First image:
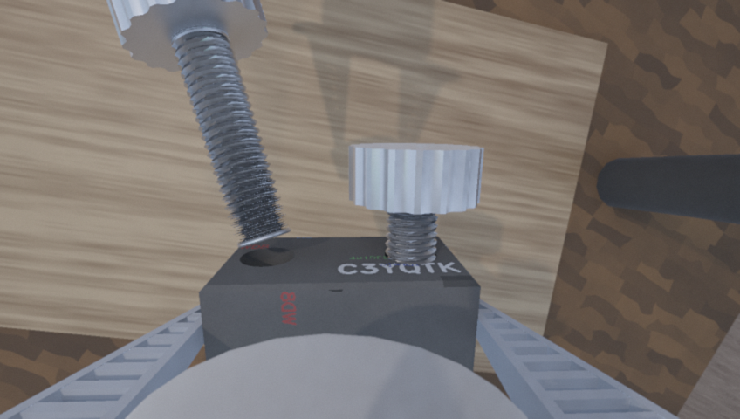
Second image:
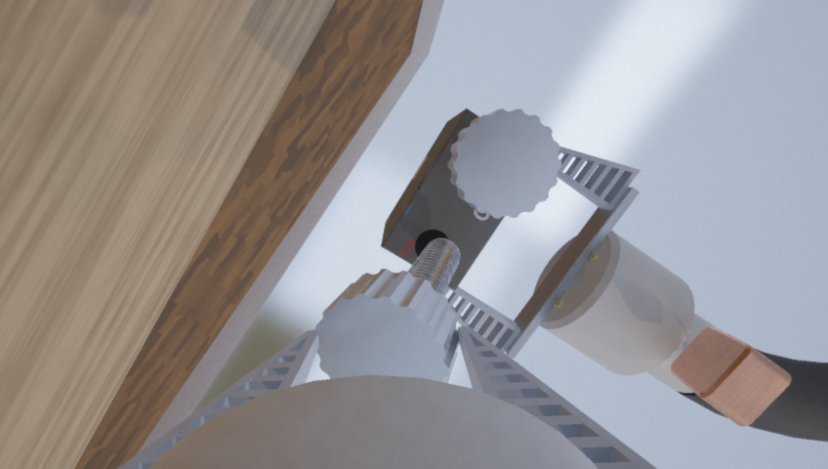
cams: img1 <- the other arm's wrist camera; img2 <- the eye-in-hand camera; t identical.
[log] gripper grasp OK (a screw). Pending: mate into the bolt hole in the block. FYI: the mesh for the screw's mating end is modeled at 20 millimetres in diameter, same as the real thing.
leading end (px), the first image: (265,239)
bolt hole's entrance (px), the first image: (267,256)
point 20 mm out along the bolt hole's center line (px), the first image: (264,205)
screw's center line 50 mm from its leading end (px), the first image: (222,105)
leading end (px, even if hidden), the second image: (443,254)
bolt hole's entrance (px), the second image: (432,246)
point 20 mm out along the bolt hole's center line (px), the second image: (436,255)
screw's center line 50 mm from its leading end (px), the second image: (416,297)
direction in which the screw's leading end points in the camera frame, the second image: [0.30, -0.32, 0.90]
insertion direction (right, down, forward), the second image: [-0.04, -0.20, 0.98]
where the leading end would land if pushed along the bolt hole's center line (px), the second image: (441,250)
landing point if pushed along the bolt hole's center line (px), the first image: (266,261)
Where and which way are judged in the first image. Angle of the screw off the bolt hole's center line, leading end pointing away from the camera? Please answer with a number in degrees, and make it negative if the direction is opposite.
-16.2
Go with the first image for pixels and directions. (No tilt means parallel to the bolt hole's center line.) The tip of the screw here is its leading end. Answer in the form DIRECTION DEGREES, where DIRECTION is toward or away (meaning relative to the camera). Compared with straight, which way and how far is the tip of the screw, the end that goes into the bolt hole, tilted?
toward 16.2
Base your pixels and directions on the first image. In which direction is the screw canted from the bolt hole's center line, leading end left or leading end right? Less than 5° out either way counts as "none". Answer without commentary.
right
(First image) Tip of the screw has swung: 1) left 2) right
2
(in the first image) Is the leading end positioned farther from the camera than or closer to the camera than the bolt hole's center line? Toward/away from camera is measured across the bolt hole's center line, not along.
closer
